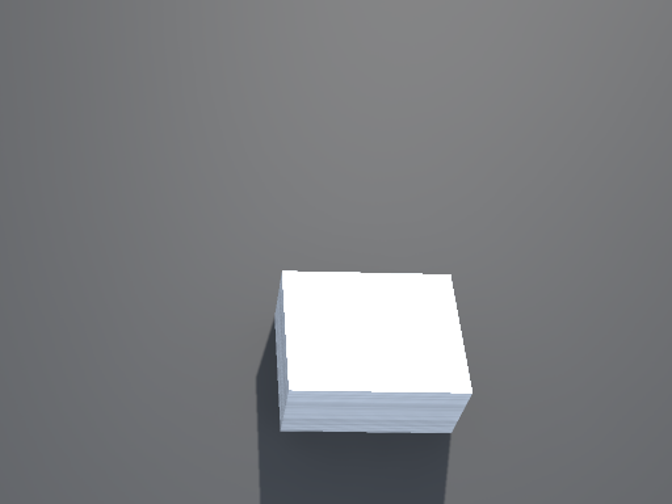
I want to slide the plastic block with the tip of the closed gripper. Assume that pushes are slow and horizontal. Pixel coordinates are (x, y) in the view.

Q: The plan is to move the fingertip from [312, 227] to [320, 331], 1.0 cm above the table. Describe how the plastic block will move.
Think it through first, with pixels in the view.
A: In the view, it goes mostly down.
The center of mass is at [366, 351].
The push's line passes left of the center of mass.
Pushing down, left of the center of mass, turns it counterclockwise.
Answer: It slides, and turns counterclockwise by about 10° (seen from above).
